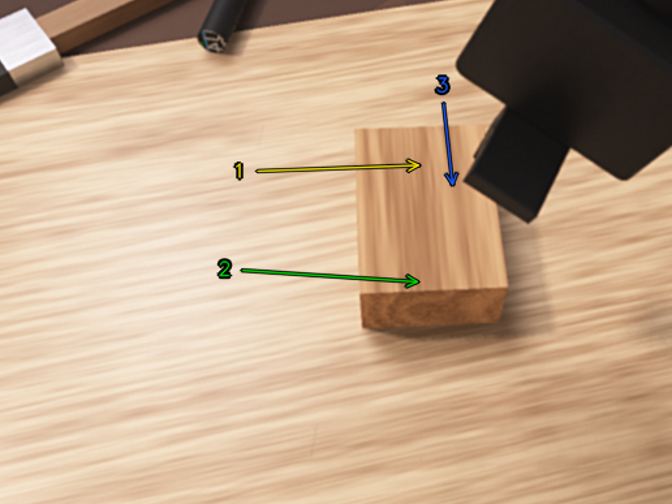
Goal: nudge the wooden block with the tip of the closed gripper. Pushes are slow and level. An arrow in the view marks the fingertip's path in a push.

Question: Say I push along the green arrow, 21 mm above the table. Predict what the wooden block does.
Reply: It slides, and turns counterclockwise by about 35° (seen from above).
